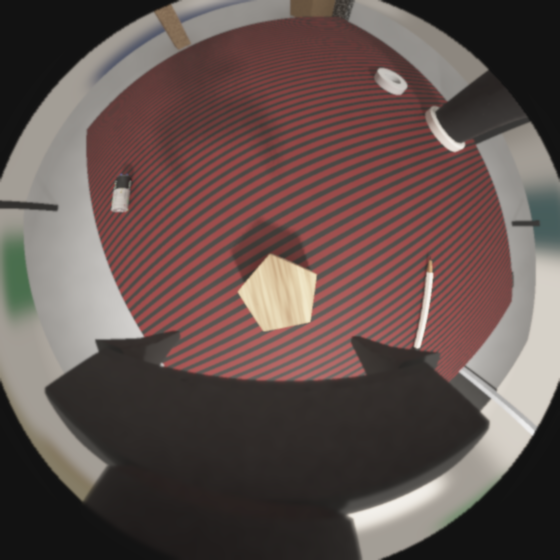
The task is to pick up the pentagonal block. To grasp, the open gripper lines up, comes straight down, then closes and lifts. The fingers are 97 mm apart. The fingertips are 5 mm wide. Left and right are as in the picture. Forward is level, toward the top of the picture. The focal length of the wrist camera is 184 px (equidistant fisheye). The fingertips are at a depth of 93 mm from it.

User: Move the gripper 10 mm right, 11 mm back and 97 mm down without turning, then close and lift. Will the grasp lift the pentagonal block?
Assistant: Yes.

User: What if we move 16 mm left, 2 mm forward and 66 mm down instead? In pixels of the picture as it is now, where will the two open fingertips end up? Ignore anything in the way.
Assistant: (201, 301) and (307, 303)

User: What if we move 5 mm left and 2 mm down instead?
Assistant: (175, 331) and (341, 338)

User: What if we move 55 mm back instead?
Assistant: (197, 400) and (337, 406)

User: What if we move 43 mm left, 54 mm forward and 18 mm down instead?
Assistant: (138, 245) and (273, 238)
